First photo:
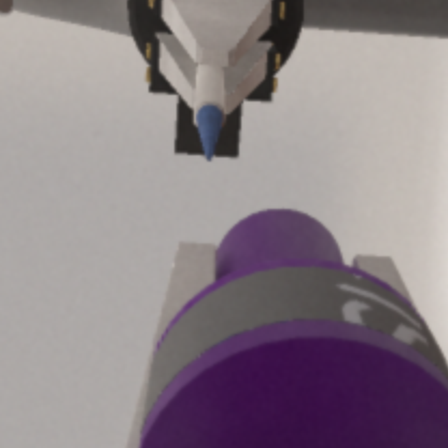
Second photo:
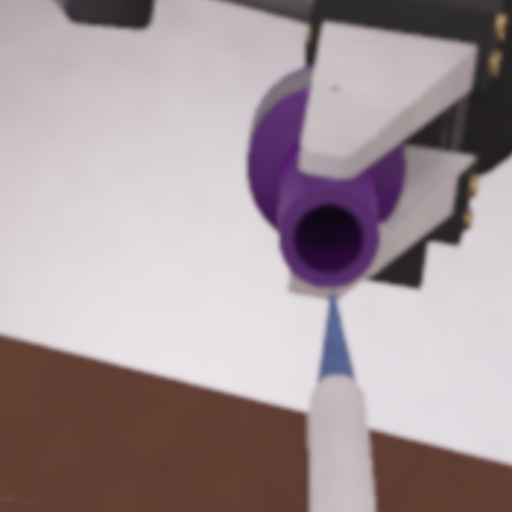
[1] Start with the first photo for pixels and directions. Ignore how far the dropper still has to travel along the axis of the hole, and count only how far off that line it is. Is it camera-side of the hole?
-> Yes.

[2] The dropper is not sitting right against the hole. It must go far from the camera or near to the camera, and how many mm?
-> Far from the camera, by 2.7 mm.

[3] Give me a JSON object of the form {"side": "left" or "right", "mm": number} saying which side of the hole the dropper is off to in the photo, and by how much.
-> {"side": "left", "mm": 10.4}
